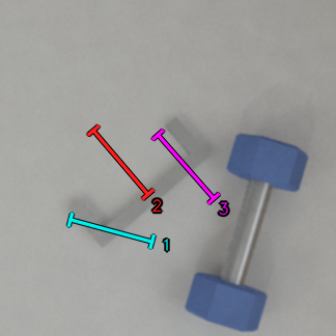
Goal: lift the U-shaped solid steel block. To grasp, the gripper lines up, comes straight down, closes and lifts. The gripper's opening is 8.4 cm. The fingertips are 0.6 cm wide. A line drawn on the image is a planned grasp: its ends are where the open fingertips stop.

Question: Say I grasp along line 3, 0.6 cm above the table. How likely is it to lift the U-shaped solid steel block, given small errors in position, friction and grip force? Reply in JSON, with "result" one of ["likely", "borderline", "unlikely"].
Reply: {"result": "likely"}
